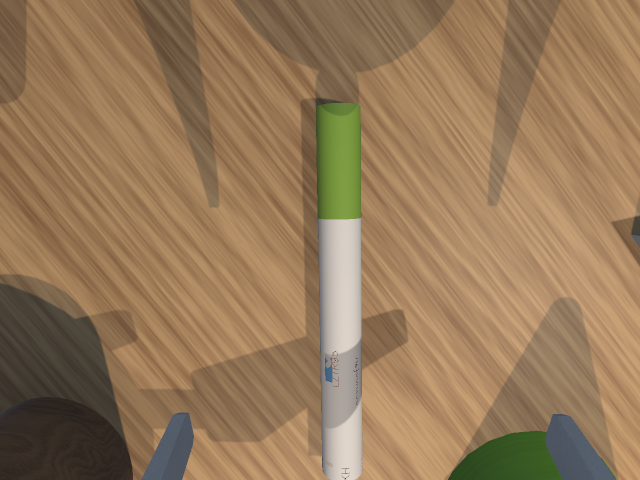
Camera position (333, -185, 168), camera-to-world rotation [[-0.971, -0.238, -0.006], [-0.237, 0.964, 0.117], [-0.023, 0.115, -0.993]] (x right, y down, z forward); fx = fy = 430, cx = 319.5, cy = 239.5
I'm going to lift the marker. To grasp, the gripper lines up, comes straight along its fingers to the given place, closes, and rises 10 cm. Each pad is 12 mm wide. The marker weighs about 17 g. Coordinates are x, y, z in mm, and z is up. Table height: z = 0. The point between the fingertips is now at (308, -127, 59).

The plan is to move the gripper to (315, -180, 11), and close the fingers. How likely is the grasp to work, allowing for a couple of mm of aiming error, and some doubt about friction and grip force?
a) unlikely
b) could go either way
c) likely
c
